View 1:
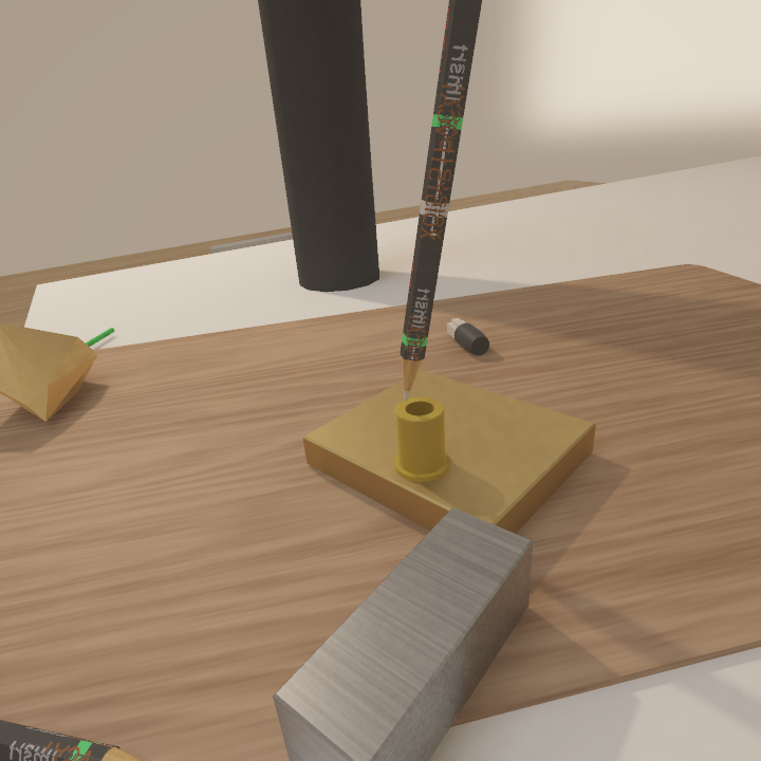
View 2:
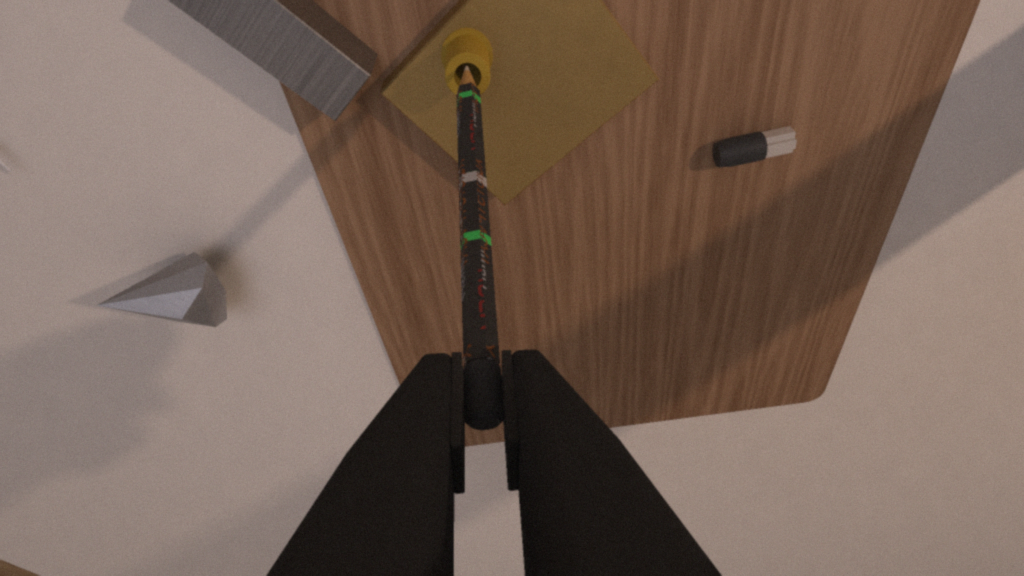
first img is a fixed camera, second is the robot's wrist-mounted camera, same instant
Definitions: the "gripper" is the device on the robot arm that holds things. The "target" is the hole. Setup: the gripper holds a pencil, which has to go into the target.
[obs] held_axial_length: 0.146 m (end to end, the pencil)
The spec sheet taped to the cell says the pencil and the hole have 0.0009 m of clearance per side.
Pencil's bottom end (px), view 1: (405,400)
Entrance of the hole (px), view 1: (419,408)
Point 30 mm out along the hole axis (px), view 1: (415,333)
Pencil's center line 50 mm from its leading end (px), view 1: (425,265)
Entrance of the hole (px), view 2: (467,76)
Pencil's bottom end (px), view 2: (466,67)
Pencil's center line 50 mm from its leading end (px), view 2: (470,149)
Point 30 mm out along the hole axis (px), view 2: (468,107)
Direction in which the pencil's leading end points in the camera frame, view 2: [-0.08, -0.78, 0.62]
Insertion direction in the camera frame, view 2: [-0.07, -0.65, 0.76]
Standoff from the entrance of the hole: 0.004 m
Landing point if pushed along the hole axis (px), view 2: (466,63)
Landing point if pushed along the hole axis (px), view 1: (406,410)
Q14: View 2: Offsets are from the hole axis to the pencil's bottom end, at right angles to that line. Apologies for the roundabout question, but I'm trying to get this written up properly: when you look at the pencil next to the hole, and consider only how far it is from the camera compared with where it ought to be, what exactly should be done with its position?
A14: Move it farther from the camera
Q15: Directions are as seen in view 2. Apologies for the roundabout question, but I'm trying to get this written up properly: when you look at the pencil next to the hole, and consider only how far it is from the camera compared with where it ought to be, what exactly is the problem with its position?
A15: It's too close to the camera
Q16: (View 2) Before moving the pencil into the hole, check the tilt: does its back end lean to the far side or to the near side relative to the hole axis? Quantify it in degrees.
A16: Far side, 10.9°
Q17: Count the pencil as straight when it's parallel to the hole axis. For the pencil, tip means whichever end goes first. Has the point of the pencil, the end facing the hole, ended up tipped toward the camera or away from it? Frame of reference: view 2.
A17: Toward the camera
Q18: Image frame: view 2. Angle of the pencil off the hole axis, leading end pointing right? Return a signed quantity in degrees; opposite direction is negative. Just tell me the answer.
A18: -0.8
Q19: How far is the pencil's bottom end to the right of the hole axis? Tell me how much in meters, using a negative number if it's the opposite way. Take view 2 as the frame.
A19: 0.000
